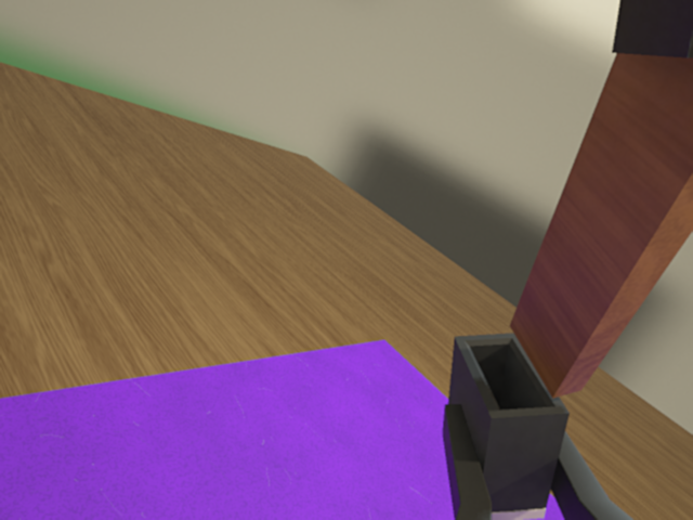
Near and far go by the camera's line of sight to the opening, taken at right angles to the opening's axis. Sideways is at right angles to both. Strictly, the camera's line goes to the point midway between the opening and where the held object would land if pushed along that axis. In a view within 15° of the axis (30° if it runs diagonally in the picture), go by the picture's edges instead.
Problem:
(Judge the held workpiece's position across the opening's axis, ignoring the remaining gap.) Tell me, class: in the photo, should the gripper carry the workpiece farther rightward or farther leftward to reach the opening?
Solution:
It should carry it farther leftward.
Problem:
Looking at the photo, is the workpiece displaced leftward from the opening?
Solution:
No
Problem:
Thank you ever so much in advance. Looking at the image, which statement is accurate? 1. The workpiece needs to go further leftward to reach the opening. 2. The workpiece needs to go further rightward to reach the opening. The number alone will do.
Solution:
1
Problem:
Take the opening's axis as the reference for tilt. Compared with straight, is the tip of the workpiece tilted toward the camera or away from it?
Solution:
The tip is tilted 19° away from the camera.
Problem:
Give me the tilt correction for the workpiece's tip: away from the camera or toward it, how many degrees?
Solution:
Toward the camera, 19°
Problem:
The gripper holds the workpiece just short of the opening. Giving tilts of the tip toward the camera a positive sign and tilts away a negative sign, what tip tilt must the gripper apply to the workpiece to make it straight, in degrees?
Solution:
+19°
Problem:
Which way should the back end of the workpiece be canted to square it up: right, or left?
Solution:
It should be canted left.
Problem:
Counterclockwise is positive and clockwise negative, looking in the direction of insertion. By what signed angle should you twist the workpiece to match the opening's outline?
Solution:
-10°
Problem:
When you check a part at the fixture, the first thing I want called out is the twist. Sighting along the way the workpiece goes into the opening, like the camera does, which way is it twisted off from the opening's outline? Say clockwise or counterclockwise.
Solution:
counterclockwise
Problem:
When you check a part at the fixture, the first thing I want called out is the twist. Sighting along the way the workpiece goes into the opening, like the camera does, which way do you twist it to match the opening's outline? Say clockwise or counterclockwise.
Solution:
clockwise
